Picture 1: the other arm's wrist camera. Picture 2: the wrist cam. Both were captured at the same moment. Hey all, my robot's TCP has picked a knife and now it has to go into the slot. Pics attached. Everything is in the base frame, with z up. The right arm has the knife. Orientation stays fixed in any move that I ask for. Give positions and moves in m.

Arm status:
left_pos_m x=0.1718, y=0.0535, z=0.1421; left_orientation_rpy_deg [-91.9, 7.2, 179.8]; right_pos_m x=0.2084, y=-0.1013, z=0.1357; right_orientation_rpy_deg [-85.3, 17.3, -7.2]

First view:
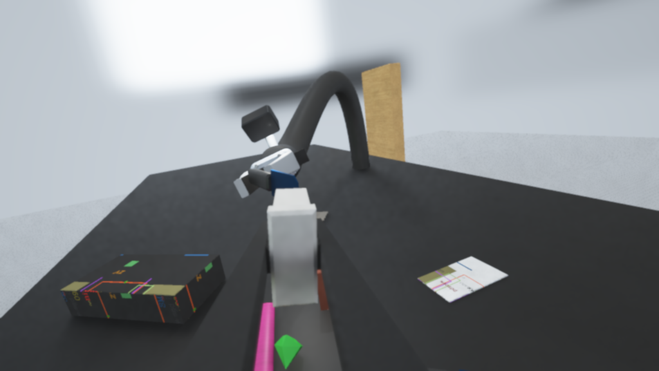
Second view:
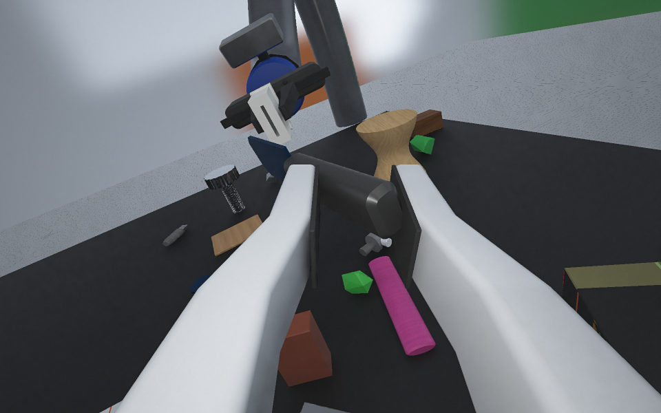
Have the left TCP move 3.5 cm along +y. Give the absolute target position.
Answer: x=0.1718, y=0.0885, z=0.1421
